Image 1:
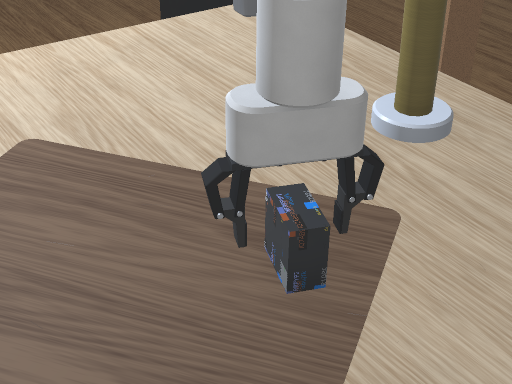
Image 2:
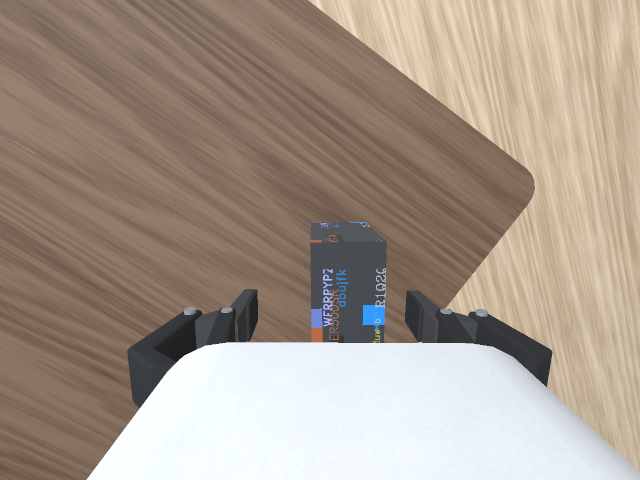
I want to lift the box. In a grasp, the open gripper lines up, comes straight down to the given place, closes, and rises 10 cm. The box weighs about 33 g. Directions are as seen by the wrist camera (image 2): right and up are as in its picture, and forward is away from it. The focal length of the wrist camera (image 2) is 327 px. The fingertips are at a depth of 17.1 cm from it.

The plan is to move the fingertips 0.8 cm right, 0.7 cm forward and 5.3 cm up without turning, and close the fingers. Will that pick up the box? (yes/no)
no

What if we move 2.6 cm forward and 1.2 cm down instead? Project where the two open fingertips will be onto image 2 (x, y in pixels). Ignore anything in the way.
(266, 316) and (394, 317)

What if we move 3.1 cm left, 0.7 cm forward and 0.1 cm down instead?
(203, 304) and (345, 305)
